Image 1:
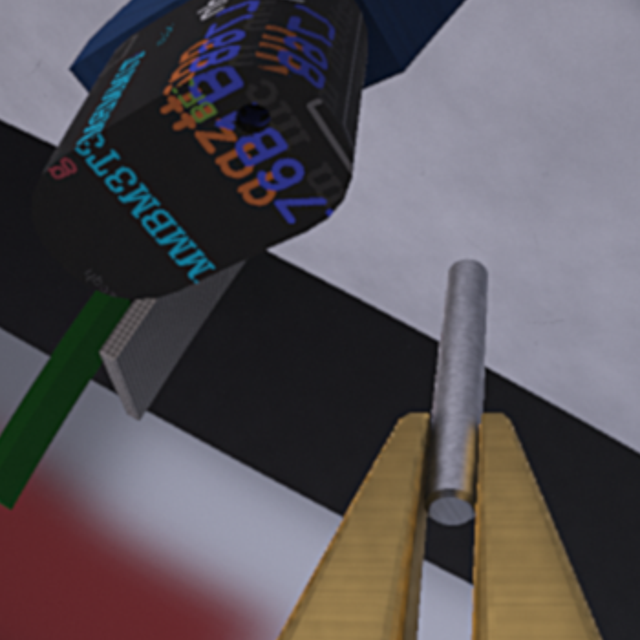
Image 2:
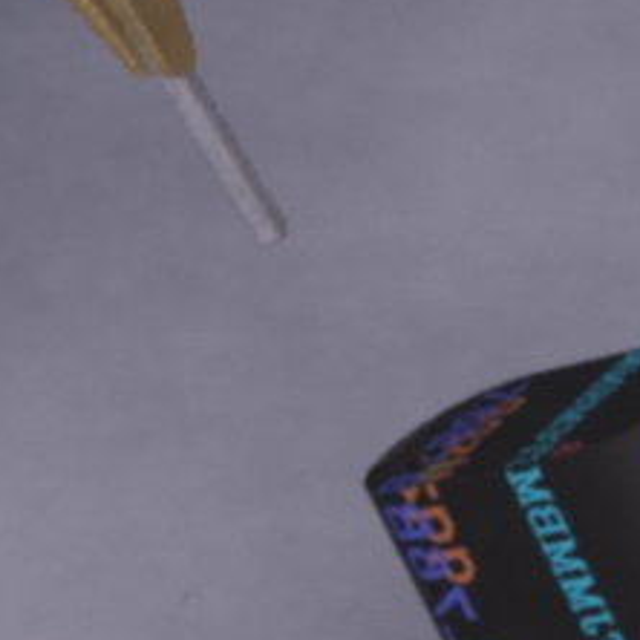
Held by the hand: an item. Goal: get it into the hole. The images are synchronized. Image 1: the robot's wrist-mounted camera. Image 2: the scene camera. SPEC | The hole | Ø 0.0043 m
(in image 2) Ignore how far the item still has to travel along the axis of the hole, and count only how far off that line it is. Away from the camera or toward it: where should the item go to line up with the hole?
Toward it

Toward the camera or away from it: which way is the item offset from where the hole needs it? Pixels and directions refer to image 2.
Away

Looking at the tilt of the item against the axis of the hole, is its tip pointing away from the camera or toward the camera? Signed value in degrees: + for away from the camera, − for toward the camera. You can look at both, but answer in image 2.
+7

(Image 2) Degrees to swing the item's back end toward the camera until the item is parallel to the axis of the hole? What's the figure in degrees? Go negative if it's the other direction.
-7

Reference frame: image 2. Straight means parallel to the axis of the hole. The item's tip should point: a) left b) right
a

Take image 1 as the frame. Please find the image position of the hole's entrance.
[253, 118]

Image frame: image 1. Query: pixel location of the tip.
[468, 273]

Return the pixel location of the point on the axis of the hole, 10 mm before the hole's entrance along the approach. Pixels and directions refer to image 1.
[238, 165]

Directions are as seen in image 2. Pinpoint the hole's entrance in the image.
[423, 457]

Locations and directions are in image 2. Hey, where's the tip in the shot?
[275, 237]

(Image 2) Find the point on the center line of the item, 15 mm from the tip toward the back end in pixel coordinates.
[205, 124]

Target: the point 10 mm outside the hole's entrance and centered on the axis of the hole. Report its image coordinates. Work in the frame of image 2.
[382, 374]

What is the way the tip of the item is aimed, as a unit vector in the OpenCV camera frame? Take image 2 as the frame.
[0.47, 0.78, 0.41]

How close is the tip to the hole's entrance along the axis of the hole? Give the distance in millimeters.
23 mm

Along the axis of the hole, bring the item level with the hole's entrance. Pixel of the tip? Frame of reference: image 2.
[366, 421]

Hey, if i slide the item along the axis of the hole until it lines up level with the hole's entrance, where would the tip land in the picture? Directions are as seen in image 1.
[460, 150]
